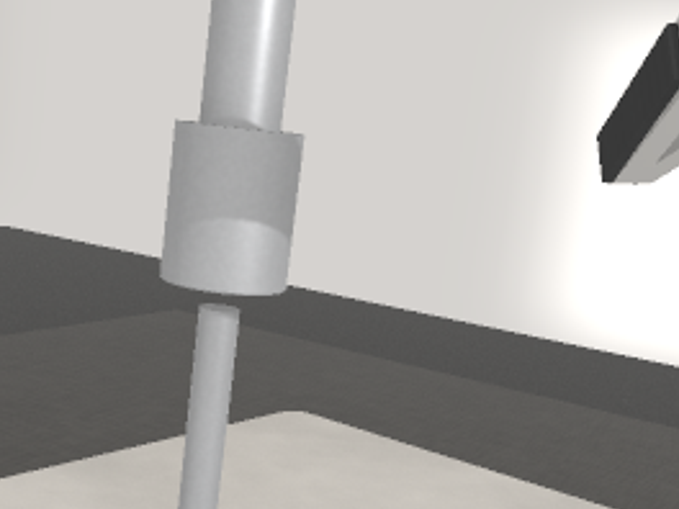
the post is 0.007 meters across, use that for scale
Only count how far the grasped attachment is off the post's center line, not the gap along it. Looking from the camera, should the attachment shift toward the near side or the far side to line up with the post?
Far side
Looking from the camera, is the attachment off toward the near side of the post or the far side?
Near side
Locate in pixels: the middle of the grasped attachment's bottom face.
(222, 283)
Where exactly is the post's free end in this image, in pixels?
(219, 307)
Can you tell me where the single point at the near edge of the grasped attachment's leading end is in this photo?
(221, 294)
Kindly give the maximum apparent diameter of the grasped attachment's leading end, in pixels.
126
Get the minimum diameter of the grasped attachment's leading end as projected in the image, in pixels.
20
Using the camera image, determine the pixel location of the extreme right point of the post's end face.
(240, 310)
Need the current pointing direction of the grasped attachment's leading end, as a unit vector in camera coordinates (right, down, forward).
[-0.11, 0.97, 0.20]
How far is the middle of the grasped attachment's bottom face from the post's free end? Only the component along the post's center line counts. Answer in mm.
9.1 mm
